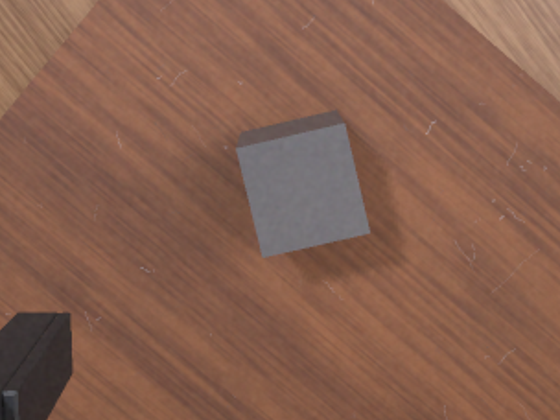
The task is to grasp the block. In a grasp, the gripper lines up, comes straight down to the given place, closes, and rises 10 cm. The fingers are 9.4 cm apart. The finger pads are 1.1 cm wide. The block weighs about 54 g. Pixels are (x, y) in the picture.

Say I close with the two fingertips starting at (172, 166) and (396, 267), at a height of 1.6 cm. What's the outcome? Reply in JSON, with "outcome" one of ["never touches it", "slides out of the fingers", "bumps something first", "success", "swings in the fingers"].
{"outcome": "slides out of the fingers"}
